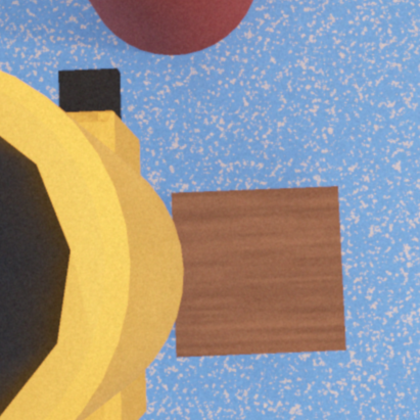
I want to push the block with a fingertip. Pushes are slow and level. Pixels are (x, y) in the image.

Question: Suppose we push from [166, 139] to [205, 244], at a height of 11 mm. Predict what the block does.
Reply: It slides, and turns counterclockwise by about 25° (seen from above).
